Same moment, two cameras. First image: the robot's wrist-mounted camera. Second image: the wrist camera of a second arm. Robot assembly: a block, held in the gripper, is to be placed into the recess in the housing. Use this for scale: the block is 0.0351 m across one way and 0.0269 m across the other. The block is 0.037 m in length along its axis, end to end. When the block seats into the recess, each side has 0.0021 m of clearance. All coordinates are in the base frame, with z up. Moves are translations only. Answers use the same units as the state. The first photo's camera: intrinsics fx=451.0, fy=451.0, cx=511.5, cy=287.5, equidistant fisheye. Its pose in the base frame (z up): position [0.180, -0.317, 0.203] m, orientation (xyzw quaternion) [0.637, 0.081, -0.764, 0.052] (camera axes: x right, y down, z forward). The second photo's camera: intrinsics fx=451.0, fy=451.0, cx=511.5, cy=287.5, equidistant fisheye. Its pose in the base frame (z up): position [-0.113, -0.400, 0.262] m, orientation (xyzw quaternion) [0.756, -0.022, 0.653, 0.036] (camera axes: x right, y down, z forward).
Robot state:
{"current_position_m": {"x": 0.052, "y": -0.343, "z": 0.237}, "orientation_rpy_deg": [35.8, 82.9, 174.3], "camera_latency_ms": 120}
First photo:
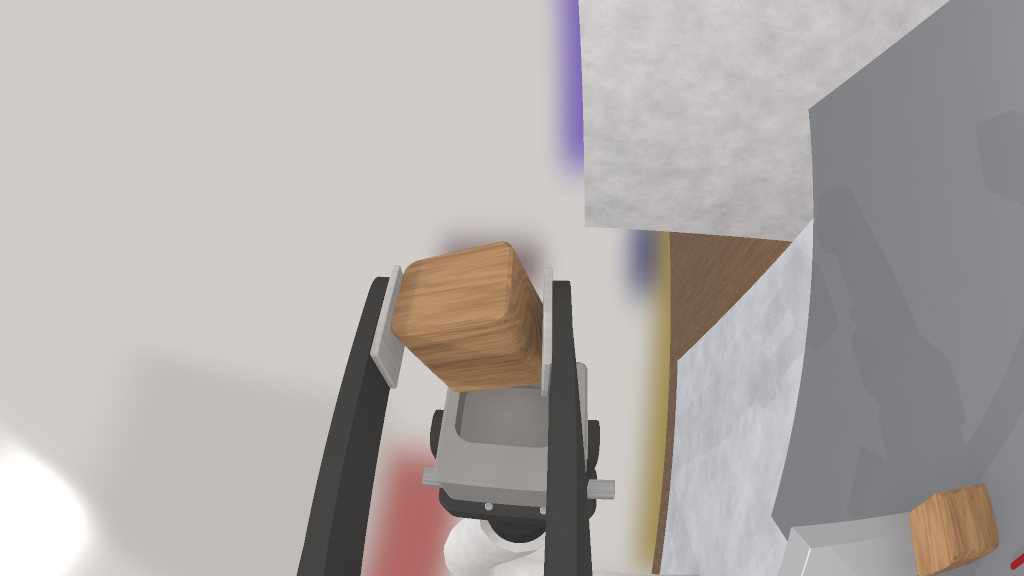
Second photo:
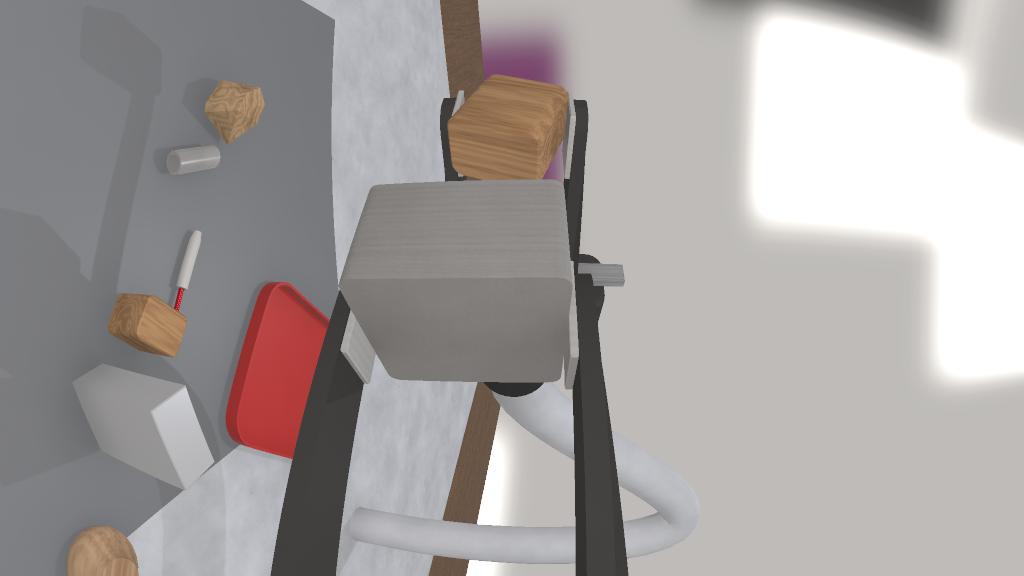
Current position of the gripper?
{"x": 0.052, "y": -0.343, "z": 0.237}
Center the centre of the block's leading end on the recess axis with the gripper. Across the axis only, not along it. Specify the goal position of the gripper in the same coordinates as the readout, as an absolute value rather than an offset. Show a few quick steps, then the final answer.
Now at {"x": 0.052, "y": -0.343, "z": 0.237}
Move by {"x": 0.004, "y": -0.003, "z": -0.003}
x: 0.052 + 0.004 = 0.056
y: -0.343 - 0.003 = -0.346
z: 0.237 - 0.003 = 0.234
Answer: {"x": 0.056, "y": -0.346, "z": 0.234}
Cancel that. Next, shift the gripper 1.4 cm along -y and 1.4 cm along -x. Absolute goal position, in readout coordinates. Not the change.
{"x": 0.038, "y": -0.357, "z": 0.237}
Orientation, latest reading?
[35.8, 82.9, 174.3]
